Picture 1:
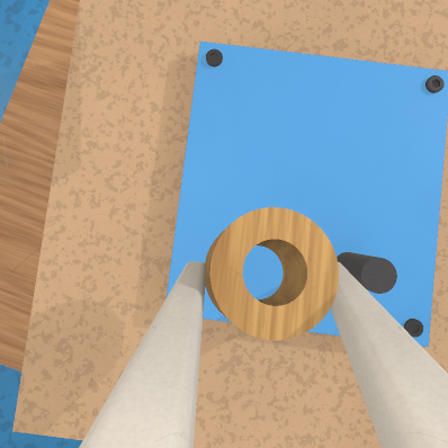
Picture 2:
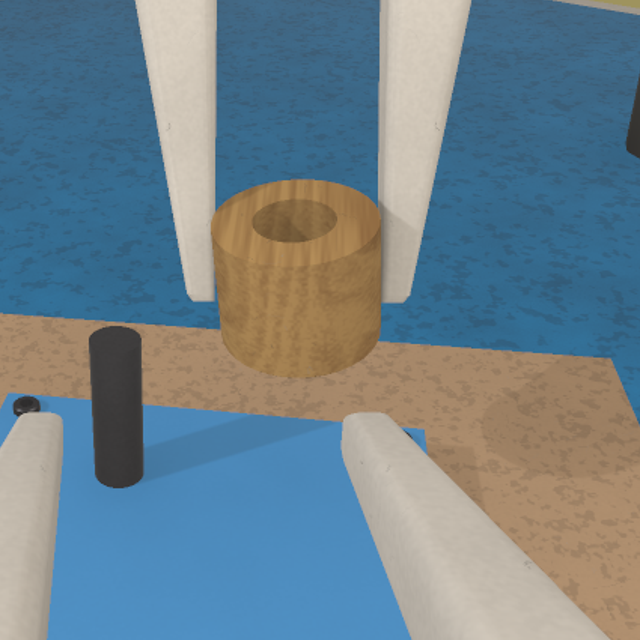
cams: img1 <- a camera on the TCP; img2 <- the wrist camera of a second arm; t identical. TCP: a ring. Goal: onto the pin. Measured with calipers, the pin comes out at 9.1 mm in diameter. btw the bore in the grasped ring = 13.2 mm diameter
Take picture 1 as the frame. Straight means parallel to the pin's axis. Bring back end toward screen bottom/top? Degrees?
Toward screen bottom, 5°
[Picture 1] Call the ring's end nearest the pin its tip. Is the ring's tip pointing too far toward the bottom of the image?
Yes
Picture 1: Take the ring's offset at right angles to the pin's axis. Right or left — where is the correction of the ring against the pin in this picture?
Right
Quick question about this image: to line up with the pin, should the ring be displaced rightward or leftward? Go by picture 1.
It should be displaced rightward.
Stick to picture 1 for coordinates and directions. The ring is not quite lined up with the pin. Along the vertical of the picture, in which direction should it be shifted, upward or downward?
Downward
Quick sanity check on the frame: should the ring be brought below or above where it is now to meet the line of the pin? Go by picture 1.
Below
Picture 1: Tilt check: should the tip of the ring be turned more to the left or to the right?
right
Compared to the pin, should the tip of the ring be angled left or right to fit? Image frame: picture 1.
Right.
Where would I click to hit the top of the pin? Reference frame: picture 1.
(379, 275)
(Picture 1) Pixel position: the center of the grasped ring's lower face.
(256, 272)
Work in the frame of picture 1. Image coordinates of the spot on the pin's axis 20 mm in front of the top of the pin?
(412, 285)
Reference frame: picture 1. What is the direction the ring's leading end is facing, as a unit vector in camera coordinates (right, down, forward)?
[-0.10, 0.18, 0.98]
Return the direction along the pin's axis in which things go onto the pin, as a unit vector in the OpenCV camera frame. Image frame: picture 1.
[0.00, 0.08, 1.00]
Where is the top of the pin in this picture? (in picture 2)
(114, 339)
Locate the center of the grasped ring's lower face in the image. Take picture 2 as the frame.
(299, 328)
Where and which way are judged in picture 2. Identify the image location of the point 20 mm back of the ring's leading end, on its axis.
(294, 227)
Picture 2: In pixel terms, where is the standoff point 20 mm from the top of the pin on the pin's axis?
(111, 236)
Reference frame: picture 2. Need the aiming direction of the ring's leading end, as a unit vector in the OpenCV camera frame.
[0.14, 0.84, 0.53]
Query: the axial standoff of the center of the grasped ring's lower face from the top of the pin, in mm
3.2 mm
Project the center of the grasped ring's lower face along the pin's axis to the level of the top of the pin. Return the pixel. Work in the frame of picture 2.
(298, 345)
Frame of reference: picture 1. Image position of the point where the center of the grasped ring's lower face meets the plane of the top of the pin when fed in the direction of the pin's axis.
(255, 271)
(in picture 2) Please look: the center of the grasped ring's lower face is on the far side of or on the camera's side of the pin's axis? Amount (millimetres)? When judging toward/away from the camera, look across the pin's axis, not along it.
camera's side, 0.5 mm
